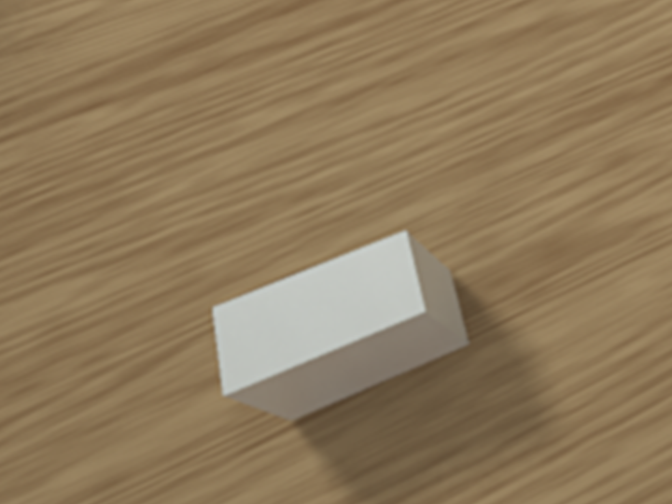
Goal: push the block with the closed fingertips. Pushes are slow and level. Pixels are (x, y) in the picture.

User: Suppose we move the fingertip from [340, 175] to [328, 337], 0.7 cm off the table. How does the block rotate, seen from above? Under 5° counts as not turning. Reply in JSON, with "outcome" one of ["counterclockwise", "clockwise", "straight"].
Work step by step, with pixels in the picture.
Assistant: In the picture, it goes mostly down.
The center of mass is at [347, 327]. Projected to the push's height, it's at [362, 336].
The push's line passes left of the center of mass.
Pushing down, left of the center of mass, turns it counterclockwise.
Answer: {"outcome": "counterclockwise"}
